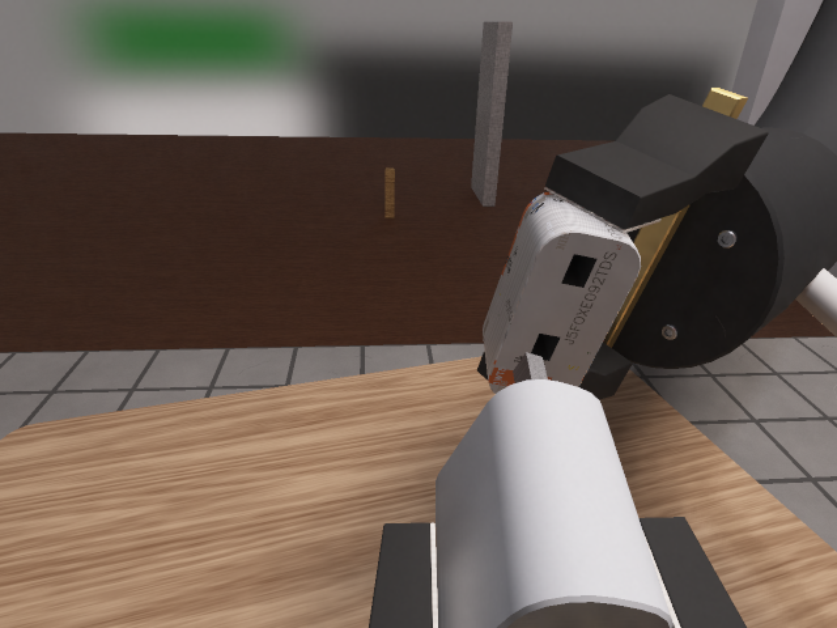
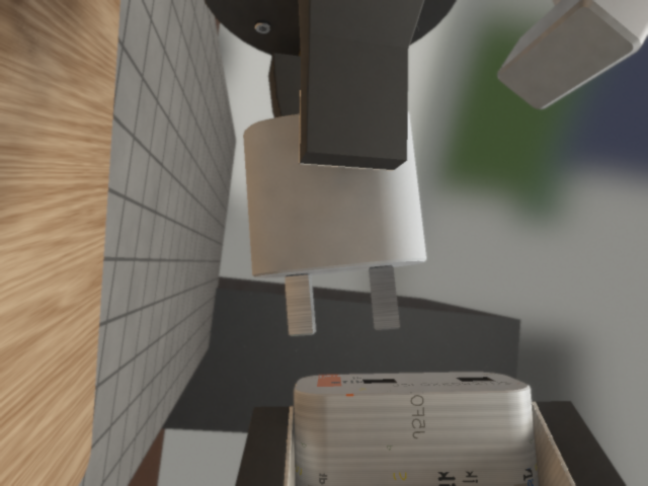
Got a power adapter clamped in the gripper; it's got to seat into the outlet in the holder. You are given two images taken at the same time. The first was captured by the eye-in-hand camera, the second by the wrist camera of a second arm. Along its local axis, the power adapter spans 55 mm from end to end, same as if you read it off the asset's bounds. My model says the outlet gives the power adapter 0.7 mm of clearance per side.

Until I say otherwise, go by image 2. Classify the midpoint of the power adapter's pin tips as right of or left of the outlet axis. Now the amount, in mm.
Left, 19 mm
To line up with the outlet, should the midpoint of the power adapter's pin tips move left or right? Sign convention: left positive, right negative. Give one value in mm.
-19
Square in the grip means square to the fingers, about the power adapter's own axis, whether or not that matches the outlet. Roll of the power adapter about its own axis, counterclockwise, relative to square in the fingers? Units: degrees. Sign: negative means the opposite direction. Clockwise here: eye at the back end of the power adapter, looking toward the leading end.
-22
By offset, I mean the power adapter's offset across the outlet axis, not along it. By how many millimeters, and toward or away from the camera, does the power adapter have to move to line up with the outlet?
7 mm toward the camera.
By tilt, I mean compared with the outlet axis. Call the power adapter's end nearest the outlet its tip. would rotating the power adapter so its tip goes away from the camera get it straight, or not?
no
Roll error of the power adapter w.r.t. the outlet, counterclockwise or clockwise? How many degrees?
Clockwise, 9°
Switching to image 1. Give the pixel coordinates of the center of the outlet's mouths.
(560, 311)
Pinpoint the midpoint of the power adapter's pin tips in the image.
(504, 394)
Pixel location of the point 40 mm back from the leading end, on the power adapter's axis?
(530, 565)
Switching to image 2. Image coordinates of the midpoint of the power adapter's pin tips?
(344, 331)
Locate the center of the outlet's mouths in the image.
(427, 380)
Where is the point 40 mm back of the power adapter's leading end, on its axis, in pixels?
(330, 181)
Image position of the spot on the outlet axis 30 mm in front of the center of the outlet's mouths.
(419, 251)
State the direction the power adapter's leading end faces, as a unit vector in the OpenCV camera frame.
[0.09, 0.99, -0.12]
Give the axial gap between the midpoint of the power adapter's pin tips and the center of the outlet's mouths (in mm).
11 mm
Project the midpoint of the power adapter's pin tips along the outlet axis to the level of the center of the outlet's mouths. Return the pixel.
(345, 375)
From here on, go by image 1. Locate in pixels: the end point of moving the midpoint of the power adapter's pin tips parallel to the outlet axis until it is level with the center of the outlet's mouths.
(500, 364)
